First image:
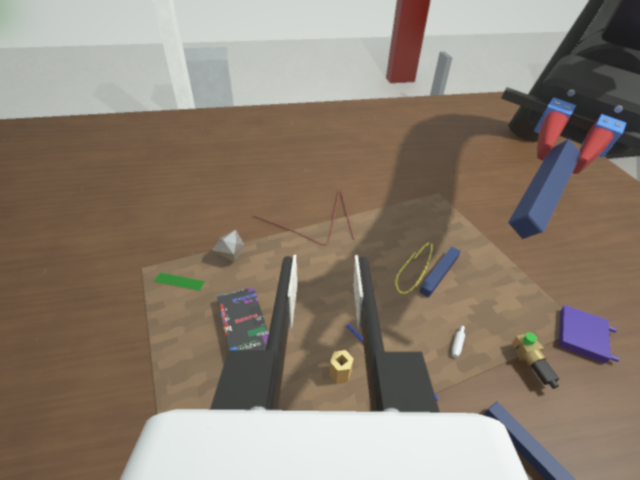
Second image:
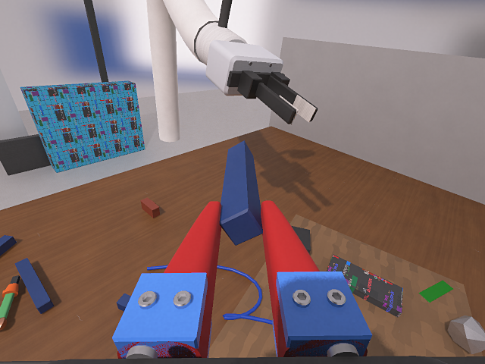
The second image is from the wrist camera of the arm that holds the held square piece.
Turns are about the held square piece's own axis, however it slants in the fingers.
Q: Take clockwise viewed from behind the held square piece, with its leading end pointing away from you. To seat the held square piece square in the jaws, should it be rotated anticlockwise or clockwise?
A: clockwise

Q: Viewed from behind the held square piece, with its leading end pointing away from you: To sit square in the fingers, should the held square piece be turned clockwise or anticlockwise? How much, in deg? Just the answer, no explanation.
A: clockwise, 29°
